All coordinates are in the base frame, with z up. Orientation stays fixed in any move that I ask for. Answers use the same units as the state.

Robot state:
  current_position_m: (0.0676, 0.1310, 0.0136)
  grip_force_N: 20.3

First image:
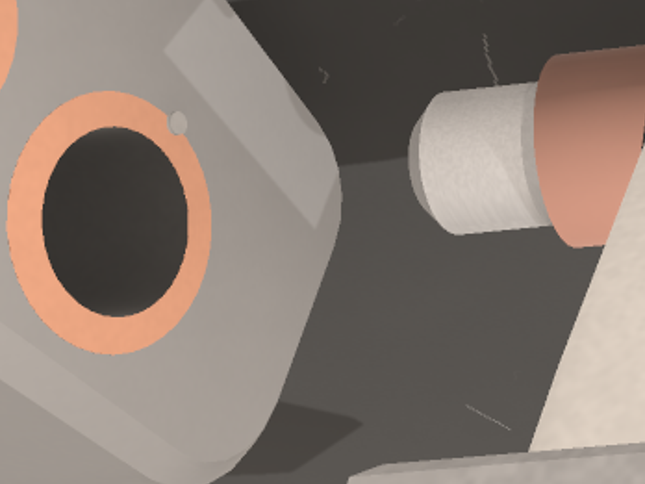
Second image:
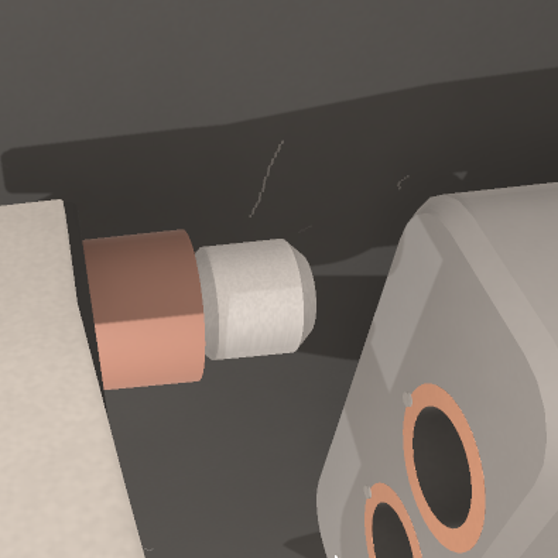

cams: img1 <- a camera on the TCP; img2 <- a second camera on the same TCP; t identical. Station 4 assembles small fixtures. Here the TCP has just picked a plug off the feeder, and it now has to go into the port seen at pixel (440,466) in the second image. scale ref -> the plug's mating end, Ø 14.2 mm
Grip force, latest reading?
20.3 N
